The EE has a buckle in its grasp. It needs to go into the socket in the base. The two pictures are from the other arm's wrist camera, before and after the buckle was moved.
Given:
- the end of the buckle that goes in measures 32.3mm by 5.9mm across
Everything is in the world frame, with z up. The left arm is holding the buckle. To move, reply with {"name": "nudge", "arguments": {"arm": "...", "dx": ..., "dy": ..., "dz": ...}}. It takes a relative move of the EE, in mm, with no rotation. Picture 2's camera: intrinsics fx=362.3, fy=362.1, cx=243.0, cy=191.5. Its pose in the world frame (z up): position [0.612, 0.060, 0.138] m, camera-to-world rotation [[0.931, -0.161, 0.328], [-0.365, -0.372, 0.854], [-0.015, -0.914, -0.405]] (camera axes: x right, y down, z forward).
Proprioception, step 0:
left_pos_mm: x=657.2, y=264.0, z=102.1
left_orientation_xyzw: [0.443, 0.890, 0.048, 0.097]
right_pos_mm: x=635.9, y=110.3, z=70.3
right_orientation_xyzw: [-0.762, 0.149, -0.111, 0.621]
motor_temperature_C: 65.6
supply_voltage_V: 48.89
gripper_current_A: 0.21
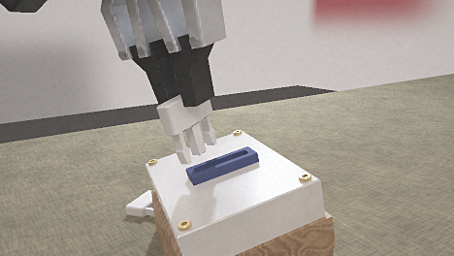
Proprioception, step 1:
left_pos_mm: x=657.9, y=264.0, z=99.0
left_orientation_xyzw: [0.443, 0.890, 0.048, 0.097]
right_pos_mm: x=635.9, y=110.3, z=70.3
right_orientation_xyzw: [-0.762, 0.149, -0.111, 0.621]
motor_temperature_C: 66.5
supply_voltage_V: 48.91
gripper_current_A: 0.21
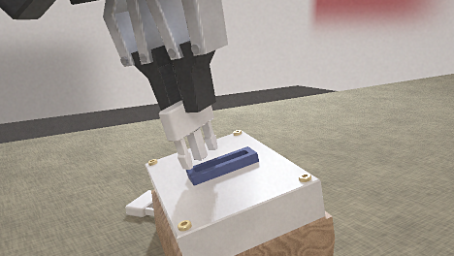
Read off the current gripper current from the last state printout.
0.21 A
